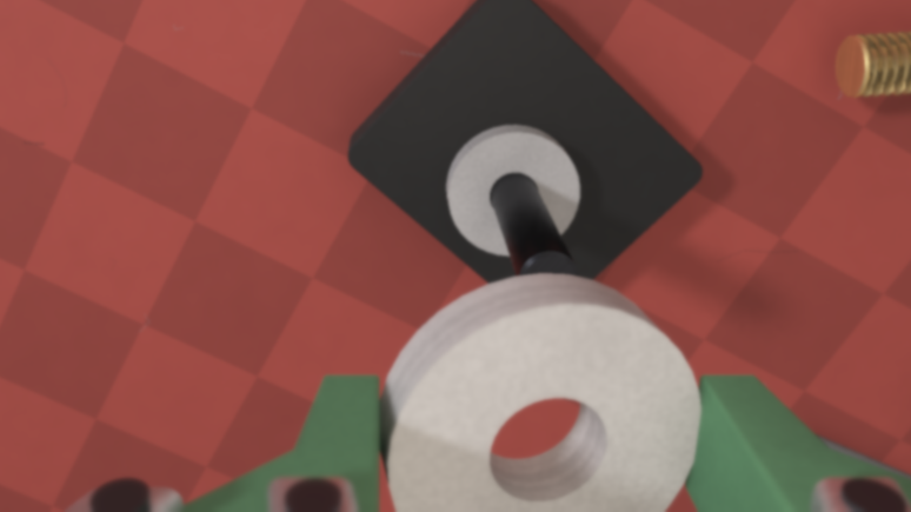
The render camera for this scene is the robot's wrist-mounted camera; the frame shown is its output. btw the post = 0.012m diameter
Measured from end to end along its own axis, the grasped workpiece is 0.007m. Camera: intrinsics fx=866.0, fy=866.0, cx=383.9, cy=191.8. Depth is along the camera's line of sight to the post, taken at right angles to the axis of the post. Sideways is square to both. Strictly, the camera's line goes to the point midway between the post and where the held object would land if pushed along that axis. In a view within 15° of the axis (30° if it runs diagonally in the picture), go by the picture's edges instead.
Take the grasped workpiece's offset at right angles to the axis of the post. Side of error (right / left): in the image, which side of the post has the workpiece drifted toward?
Left
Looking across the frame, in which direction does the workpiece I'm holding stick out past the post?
To the left.
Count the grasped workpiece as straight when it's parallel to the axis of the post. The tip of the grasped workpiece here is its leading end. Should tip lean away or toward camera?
away
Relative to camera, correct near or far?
Far
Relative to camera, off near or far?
Near
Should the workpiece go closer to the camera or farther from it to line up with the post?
Farther
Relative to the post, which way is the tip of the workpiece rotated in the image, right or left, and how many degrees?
Left, 9 degrees
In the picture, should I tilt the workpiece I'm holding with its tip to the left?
No
